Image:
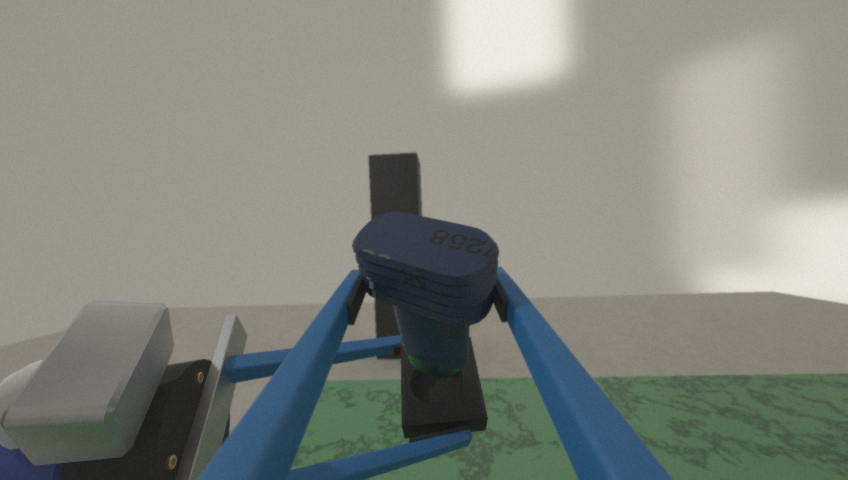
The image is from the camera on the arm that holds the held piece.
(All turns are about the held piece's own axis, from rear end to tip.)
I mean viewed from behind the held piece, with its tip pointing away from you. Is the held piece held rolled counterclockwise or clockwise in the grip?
Clockwise
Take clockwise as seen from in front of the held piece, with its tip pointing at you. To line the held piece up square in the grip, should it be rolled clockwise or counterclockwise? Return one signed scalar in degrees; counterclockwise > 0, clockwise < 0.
-26.7
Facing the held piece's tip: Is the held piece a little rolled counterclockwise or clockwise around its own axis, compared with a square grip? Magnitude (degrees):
Counterclockwise, 26.7 degrees
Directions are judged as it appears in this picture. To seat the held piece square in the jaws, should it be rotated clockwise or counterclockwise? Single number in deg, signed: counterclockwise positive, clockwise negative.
+26.7
